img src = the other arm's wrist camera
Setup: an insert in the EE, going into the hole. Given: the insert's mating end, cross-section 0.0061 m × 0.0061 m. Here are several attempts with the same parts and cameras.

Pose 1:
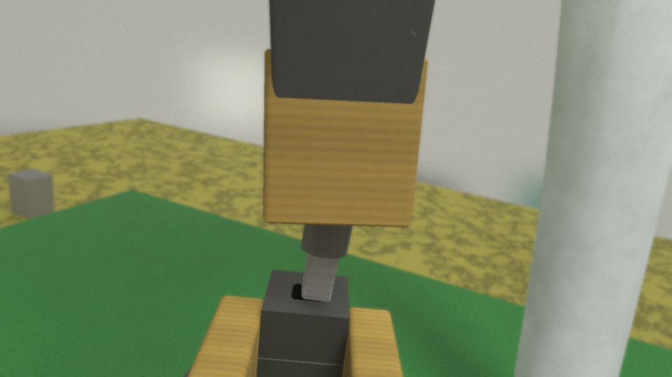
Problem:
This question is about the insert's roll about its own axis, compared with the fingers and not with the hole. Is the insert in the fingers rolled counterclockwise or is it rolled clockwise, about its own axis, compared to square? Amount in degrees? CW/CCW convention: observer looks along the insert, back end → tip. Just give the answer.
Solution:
0°

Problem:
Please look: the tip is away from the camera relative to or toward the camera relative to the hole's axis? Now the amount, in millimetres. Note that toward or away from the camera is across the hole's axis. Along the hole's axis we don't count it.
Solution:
4.3 mm toward

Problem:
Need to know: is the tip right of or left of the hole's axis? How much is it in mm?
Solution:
1.7 mm right

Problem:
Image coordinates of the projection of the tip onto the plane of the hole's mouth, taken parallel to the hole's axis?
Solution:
[314, 302]

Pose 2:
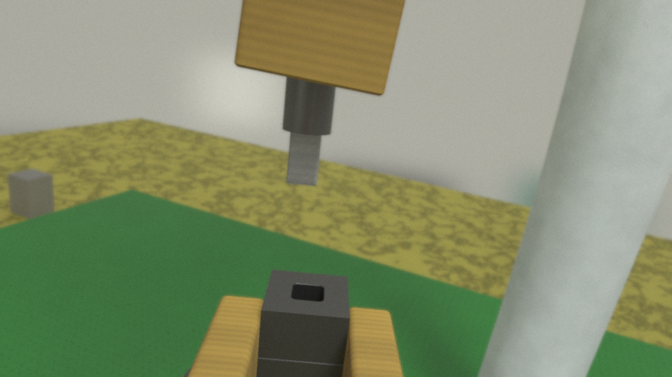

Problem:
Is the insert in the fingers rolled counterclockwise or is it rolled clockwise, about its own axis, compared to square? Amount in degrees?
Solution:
0°

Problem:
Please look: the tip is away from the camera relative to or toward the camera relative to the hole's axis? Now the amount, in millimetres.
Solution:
0.1 mm toward

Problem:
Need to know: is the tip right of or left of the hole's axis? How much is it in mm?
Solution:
3.6 mm left

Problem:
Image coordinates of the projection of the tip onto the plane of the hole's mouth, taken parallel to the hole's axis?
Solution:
[291, 290]
